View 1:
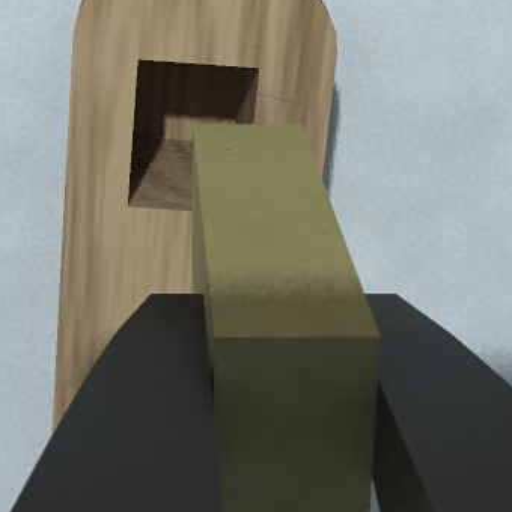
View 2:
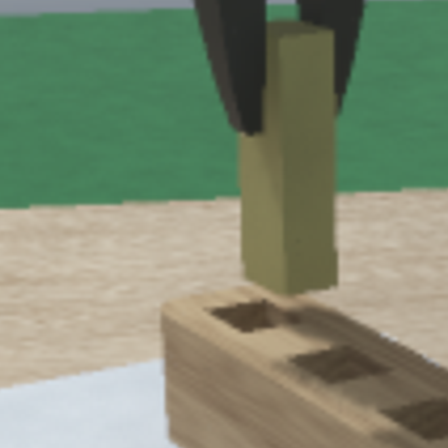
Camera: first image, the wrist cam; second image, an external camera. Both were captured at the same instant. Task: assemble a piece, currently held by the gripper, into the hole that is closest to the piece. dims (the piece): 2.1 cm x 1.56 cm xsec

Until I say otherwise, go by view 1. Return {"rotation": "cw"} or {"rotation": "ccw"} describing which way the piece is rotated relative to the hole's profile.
{"rotation": "ccw"}
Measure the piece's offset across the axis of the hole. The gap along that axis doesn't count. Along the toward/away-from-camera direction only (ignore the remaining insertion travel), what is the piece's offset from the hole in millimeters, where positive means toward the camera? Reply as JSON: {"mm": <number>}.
{"mm": -6.3}
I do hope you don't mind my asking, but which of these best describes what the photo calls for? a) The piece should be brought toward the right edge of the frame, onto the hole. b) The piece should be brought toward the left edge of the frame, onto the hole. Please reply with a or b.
b
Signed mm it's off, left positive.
-6.9 mm
